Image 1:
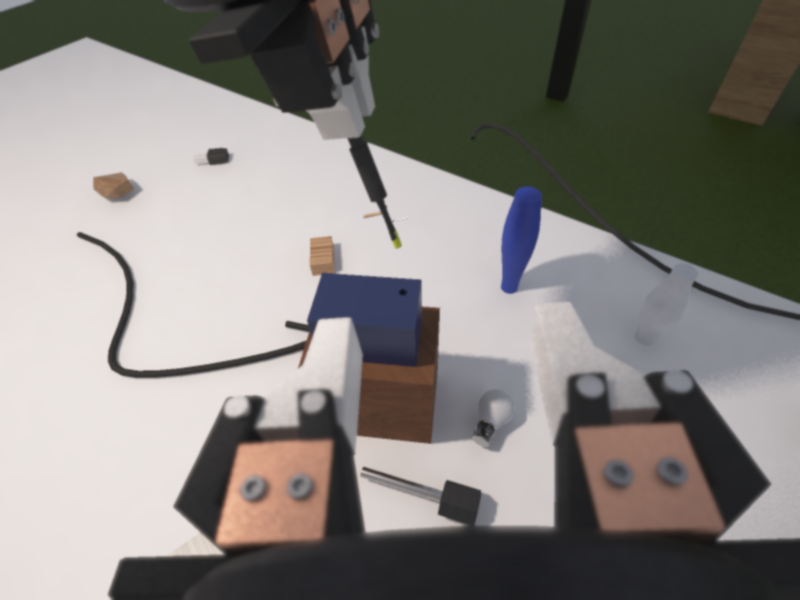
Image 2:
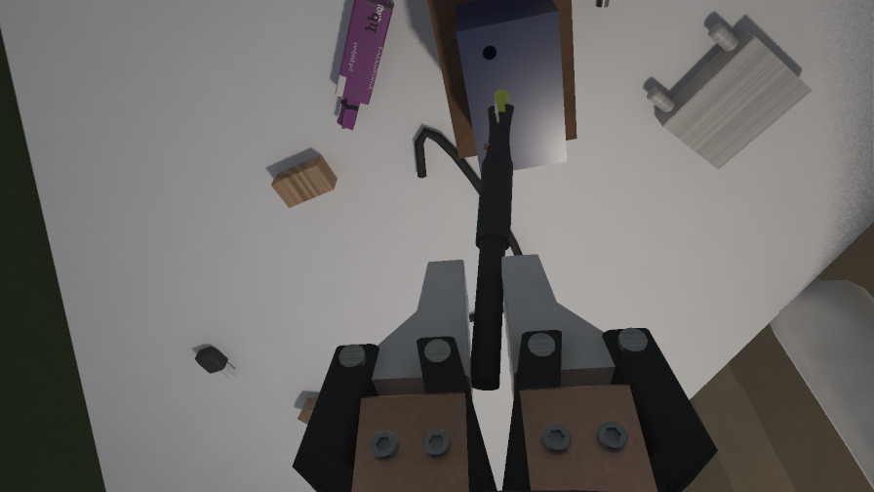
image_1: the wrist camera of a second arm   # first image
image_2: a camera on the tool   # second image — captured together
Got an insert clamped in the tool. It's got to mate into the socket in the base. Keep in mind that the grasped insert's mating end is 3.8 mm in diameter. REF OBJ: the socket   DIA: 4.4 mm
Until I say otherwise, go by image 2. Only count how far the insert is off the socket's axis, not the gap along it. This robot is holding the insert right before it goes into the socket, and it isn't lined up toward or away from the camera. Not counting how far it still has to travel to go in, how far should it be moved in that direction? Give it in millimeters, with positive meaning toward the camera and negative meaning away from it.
+1.0 mm

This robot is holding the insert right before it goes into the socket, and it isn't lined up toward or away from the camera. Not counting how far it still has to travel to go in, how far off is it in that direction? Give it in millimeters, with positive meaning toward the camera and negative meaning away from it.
-1.0 mm

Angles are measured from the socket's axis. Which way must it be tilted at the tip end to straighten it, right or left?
left

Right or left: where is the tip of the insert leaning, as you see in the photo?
right

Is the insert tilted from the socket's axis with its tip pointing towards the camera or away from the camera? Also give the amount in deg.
18° towards

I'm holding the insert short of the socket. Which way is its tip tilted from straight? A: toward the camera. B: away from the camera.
A
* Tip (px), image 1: (398, 246)
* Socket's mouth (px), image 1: (403, 292)
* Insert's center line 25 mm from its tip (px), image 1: (379, 198)
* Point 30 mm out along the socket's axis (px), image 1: (401, 249)
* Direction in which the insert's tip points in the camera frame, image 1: [0.32, 0.74, 0.59]
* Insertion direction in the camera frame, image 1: [0.04, 0.64, 0.77]
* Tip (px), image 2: (501, 94)
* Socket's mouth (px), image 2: (489, 52)
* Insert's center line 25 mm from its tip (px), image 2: (497, 163)
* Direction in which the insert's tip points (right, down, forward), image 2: [0.11, -0.84, 0.53]
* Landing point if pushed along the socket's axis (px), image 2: (493, 55)
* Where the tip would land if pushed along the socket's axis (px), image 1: (401, 293)

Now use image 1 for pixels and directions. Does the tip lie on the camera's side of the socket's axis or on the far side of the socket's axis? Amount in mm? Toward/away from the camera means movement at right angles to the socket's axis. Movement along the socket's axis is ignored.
1.1 mm to the camera's side

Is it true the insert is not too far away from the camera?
Yes

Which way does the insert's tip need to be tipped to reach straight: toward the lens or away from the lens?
Away from the lens, by 12°.

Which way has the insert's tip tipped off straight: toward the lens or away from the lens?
Toward the lens, by 12°.
